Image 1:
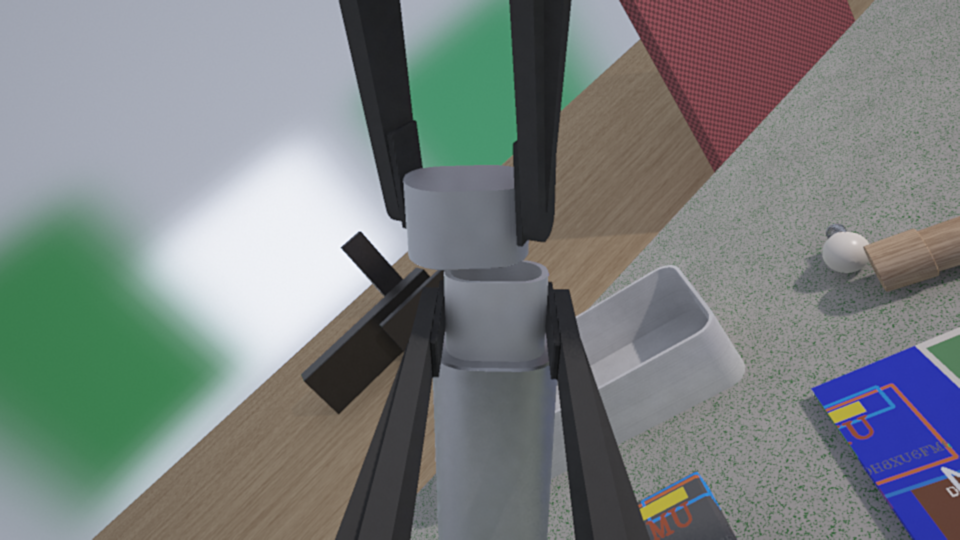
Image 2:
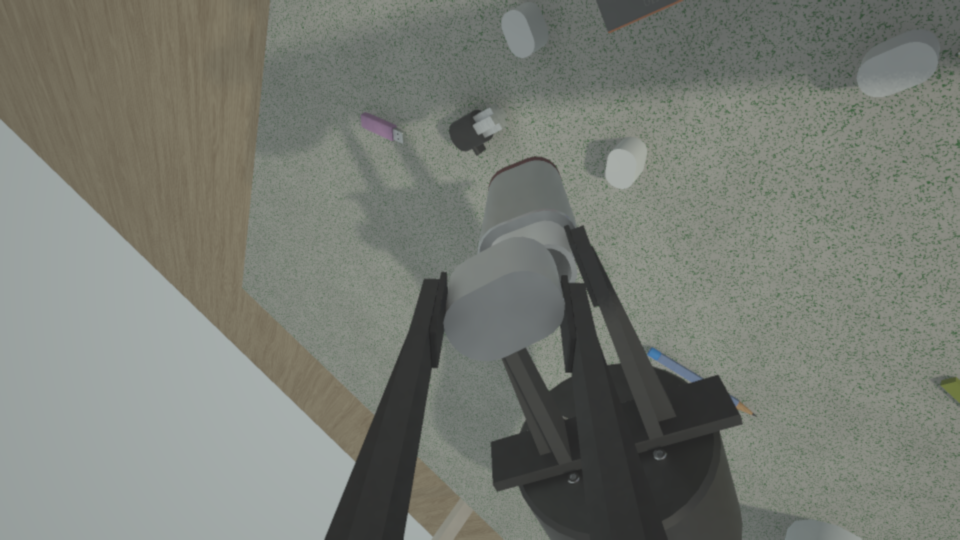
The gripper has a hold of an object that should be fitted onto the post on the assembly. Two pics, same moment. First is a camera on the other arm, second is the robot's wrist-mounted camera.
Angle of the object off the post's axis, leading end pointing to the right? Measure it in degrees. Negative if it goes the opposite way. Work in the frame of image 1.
-0.1
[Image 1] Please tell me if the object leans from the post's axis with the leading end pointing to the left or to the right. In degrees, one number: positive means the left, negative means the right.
0.1
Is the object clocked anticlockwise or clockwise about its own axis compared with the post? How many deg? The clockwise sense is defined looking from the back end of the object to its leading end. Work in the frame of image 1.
anticlockwise, 8.1°
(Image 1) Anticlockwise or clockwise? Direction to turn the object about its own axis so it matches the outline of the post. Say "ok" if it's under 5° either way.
clockwise
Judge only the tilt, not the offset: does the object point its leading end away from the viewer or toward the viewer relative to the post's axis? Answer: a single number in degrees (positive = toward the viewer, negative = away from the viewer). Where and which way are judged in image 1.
-5.6
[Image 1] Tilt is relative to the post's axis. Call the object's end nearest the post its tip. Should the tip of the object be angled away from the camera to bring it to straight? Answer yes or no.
no
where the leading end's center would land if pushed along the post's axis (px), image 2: (502, 274)
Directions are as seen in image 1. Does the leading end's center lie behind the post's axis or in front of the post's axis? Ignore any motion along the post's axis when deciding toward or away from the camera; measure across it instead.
behind
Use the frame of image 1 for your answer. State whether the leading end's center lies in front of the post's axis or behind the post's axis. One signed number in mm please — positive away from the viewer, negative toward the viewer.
4.3
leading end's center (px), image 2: (502, 279)
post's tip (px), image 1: (496, 270)
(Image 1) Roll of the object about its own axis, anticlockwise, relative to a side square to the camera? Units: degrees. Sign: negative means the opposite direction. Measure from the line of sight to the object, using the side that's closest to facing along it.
4.9
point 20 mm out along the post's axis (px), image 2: (533, 308)
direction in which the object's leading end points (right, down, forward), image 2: [0.02, -0.47, 0.88]
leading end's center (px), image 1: (468, 251)
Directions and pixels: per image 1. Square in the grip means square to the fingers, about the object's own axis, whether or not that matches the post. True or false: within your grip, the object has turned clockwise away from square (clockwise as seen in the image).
False
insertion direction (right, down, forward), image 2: [0.06, -0.39, 0.92]
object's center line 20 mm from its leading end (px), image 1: (467, 179)
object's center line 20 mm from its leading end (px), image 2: (503, 317)
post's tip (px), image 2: (531, 277)
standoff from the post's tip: 3.8 mm
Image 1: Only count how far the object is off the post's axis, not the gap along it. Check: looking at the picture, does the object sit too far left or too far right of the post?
Too far left
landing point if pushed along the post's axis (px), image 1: (468, 264)
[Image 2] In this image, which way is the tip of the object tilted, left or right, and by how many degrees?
Left, 2.3 degrees
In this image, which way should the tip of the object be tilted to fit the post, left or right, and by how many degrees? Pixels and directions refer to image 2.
Right, 2.3 degrees
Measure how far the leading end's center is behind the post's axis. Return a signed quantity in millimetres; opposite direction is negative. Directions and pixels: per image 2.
-1.2
